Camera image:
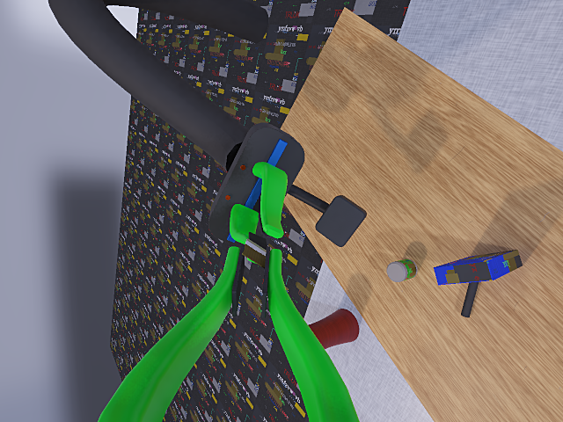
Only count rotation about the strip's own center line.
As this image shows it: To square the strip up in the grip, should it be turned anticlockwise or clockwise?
anticlockwise
